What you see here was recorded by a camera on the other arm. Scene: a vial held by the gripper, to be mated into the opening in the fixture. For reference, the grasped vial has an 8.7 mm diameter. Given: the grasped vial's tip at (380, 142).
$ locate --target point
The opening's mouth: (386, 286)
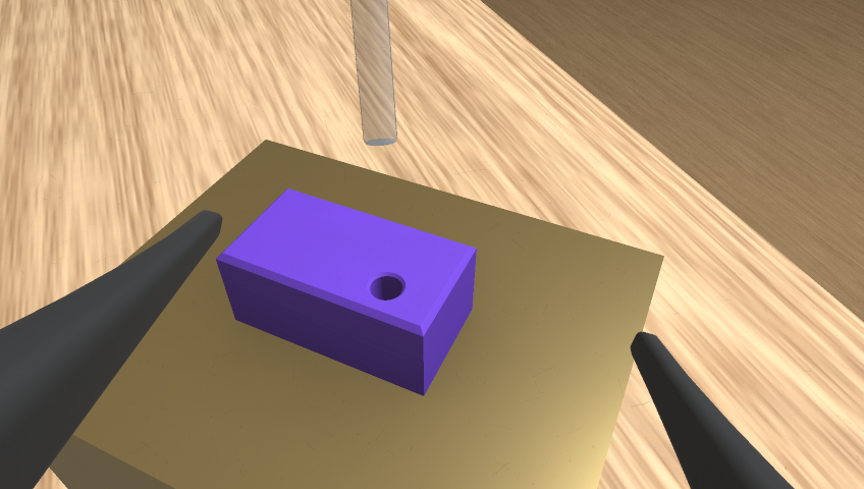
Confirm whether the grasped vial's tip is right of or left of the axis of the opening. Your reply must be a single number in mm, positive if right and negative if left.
1.1
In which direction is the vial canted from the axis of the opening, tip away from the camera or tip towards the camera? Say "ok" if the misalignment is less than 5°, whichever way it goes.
towards
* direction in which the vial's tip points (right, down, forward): [0.05, 0.92, 0.40]
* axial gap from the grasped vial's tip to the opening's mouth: 53.2 mm
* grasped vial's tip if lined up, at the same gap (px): (376, 143)
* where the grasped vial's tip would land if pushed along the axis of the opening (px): (389, 284)
